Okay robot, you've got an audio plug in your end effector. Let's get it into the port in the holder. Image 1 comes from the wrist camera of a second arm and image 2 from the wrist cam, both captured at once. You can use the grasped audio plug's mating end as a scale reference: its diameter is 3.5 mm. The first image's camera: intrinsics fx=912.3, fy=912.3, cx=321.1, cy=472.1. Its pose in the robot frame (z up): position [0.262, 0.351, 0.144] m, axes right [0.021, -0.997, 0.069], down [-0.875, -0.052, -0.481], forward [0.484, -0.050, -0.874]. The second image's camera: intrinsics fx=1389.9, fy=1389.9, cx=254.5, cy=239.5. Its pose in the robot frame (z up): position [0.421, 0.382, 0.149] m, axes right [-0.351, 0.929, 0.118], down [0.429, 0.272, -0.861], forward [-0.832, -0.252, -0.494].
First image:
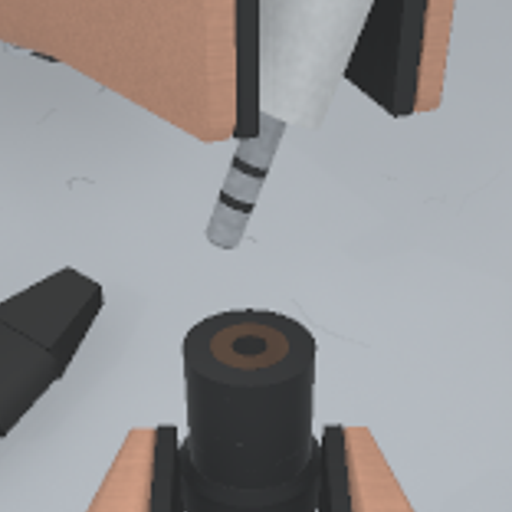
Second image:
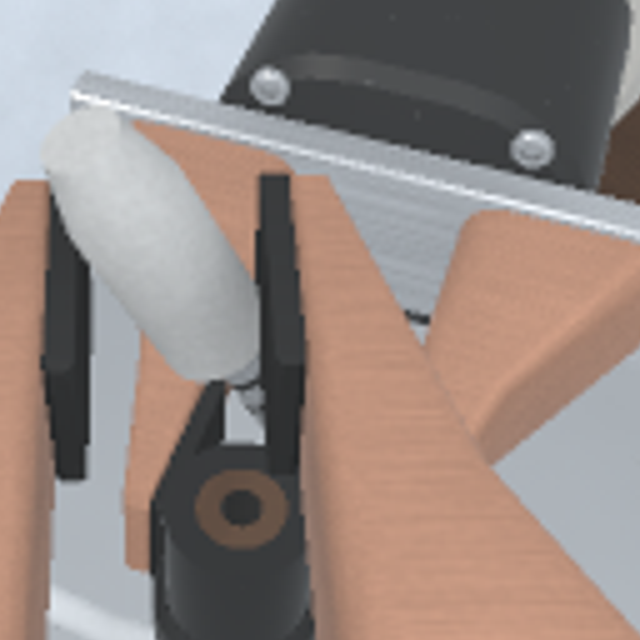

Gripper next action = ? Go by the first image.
Swing the audio plug's back end 22.0° to the left and 9.3° toward the viewer, pivoting on its tip. Shift the audio plug 2.8 mm to the right and 1.6 mm away from the viewer. Then guide it straight in.
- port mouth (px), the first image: (249, 345)
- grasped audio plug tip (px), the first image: (220, 243)
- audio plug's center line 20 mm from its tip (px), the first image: (298, 40)
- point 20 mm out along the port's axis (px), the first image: (247, 173)
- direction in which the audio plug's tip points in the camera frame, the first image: [-0.40, 0.78, 0.48]
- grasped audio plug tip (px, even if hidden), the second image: (280, 420)
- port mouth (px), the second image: (241, 508)
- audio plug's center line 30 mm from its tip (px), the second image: (130, 209)
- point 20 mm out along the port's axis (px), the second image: (246, 381)
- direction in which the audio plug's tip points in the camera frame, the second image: [0.38, 0.60, 0.71]
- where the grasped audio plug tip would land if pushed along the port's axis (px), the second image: (274, 502)
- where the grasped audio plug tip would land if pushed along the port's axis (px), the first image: (223, 354)
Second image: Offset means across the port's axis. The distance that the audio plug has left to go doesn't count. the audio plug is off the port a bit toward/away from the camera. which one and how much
away, 0.9 mm
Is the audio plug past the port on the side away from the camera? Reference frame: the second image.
Yes
